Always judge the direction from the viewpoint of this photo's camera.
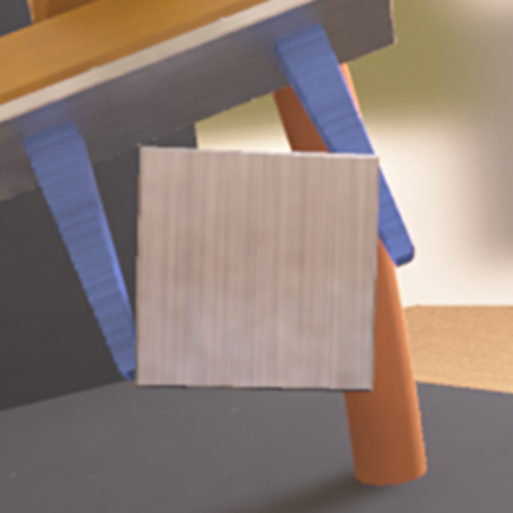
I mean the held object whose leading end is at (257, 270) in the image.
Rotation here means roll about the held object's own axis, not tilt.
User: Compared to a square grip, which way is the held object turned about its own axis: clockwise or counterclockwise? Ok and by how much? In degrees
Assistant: 24° clockwise
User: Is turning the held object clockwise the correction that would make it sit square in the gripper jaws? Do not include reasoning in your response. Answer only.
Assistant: no
